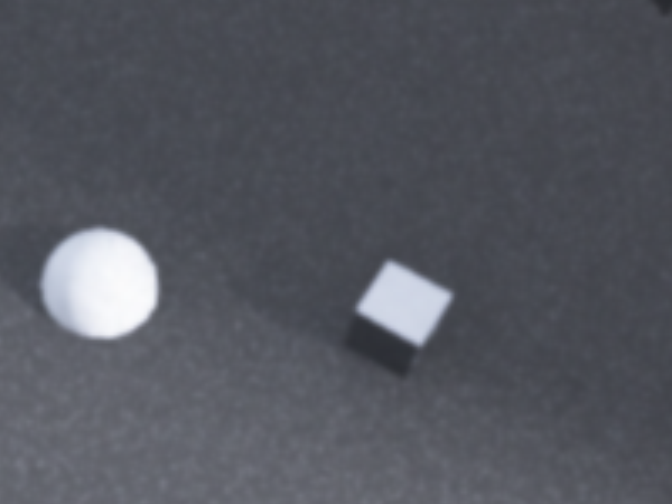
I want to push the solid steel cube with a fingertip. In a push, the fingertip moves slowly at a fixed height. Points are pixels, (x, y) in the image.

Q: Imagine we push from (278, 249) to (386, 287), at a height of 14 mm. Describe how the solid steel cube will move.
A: It slides, and turns clockwise by about 15° (seen from above).
